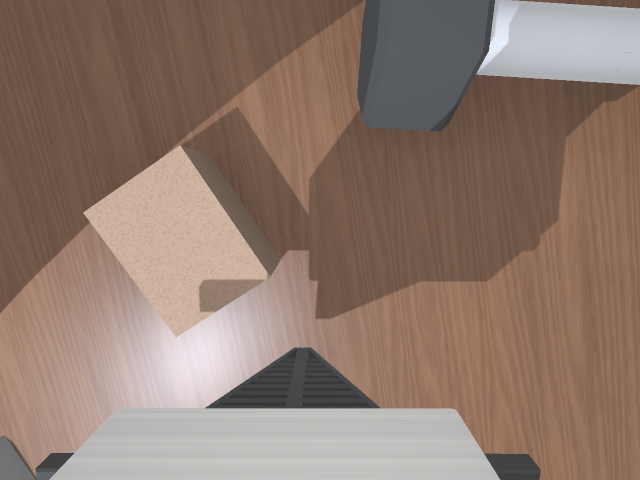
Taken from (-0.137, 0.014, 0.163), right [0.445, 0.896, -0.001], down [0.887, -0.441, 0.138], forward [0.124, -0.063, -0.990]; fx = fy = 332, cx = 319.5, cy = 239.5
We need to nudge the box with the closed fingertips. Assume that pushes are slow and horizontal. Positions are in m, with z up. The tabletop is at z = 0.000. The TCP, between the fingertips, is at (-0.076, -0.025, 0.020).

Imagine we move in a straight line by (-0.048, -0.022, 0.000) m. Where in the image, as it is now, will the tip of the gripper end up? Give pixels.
(210, 282)

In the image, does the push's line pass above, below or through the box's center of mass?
Below it

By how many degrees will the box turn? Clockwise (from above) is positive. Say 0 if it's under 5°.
15
